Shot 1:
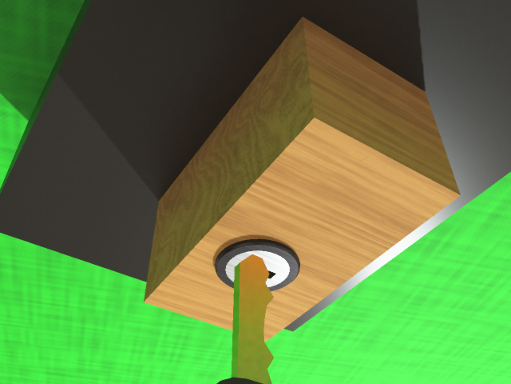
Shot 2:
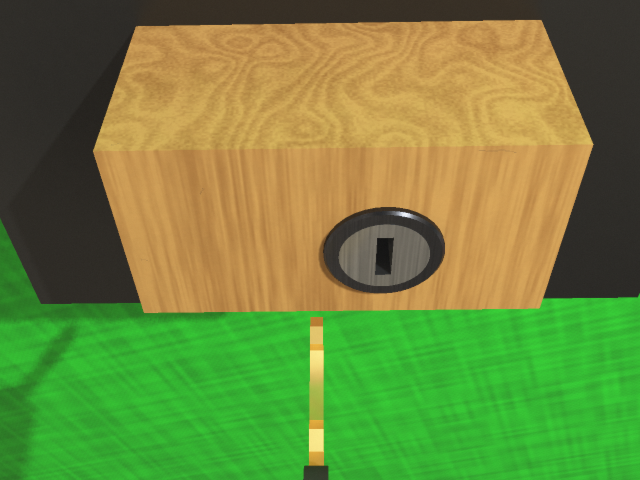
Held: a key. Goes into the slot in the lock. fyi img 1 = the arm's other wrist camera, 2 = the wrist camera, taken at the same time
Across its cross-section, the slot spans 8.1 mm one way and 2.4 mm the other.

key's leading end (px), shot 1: [254, 258]
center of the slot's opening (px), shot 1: [257, 270]
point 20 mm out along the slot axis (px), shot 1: [258, 357]
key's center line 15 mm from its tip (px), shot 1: [254, 329]
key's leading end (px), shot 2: [316, 321]
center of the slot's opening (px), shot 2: [384, 256]
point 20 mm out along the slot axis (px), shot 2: [393, 370]
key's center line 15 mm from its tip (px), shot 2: [316, 409]
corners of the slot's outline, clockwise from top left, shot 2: [377, 237], [393, 237], [390, 274], [375, 274]
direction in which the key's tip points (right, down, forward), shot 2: [0.00, -0.72, 0.69]
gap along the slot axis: 6 mm
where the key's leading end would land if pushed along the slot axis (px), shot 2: [316, 289]
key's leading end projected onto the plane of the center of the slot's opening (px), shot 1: [254, 232]

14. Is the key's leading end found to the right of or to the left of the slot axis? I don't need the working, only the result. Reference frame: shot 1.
left

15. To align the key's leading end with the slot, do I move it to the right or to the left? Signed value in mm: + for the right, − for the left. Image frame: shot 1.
1

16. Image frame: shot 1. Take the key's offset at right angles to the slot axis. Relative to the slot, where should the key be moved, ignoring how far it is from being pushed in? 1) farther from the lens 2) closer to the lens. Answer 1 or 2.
1

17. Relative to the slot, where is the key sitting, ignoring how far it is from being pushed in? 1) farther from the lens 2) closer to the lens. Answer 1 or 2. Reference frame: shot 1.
2

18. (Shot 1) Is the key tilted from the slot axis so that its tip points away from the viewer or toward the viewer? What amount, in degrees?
0°
